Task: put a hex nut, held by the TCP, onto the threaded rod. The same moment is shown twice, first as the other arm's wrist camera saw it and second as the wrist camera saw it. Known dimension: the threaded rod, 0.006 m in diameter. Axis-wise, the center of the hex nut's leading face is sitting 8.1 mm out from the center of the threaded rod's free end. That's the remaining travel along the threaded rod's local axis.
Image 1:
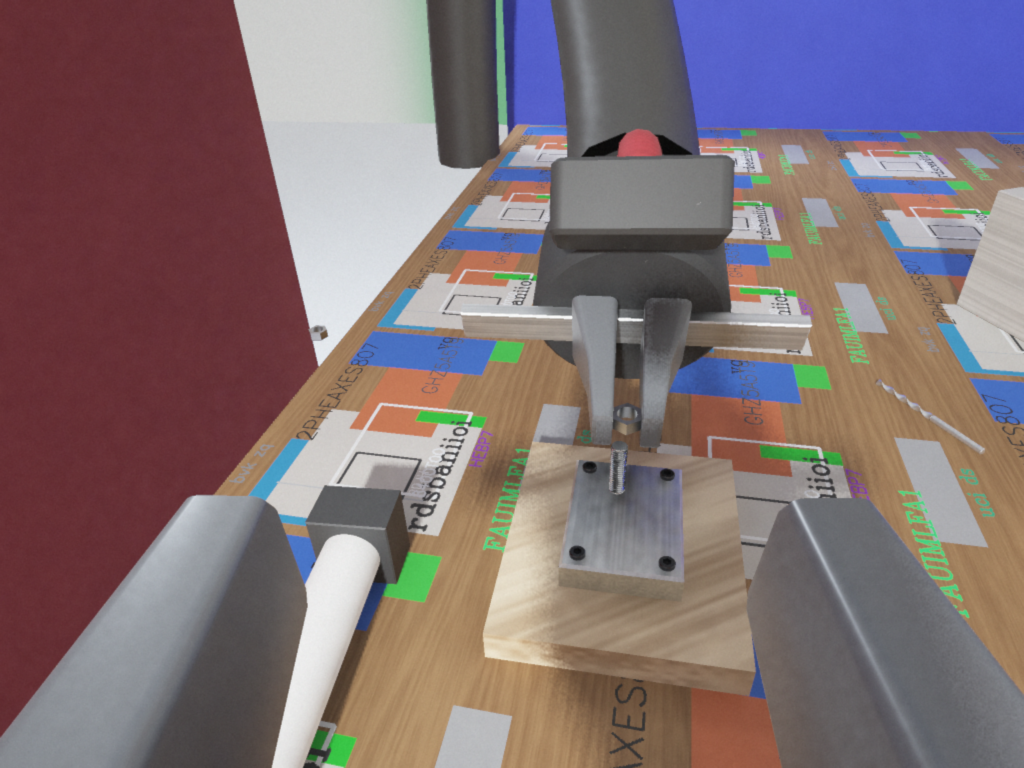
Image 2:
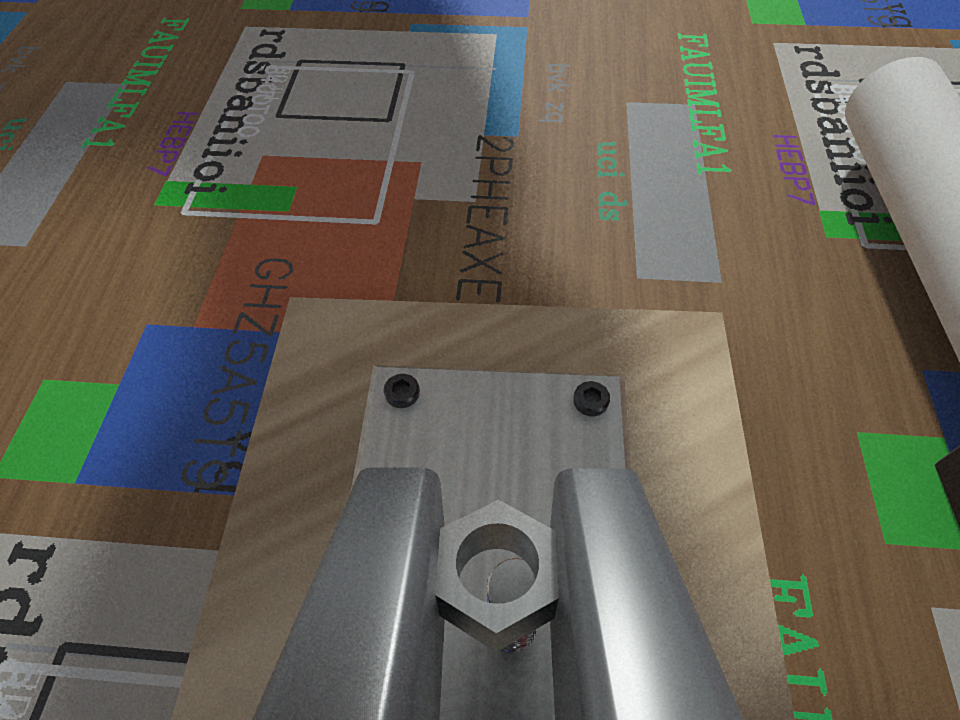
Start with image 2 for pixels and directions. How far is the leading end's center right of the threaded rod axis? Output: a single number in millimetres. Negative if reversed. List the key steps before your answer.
Leading end at [497, 585], threaded rod at [516, 586]
Gap along the axis ≈ 8.1 mm
Pushed straight on, it lands at [497, 606]
Its miss has a component of 19.7 px left
Scale that way ≈ 10.23 px/mm
Offset = 19.7 / 10.23 = 1.9 mm
So: -1.9
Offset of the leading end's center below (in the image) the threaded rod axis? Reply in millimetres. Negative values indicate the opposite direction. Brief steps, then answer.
Leading end at [497, 585], threaded rod at [516, 586]
Gap along the axis ≈ 8.1 mm
Pushed straight on, it lands at [497, 606]
Its miss has a component of 20.0 px down in the image
Scale that way ≈ 10.61 px/mm
Offset = 20.0 / 10.61 = 1.9 mm
So: +1.9
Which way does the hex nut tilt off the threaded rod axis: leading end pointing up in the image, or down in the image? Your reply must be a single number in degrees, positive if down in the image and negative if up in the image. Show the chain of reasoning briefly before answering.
Leading end at [497, 585]
10 mm back along its center line: [497, 535]
If it were straight, that would be at [497, 551]
The difference has a component of 16.8 px up in the image
At about 13.39 px/mm, that's 16.8 / 13.39 = 1.3 mm
Its back end leans asin(1.3 / 10) = 7° that way, so its leading end points down in the image
So: +7
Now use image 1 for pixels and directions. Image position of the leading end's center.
[626, 424]
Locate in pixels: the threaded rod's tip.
[619, 445]
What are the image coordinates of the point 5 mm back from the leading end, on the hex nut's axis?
[627, 413]
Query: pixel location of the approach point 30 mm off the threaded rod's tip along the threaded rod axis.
[624, 374]
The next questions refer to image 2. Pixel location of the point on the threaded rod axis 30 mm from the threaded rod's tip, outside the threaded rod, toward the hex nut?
[528, 460]
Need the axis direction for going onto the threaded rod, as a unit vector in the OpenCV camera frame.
[0.02, 0.54, 0.84]
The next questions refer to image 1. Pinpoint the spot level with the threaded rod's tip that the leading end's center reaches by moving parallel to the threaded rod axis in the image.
[625, 442]
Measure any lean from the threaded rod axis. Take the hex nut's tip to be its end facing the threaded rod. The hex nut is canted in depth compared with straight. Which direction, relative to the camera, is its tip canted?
Away from the camera
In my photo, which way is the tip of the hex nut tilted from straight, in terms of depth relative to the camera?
Away from the camera
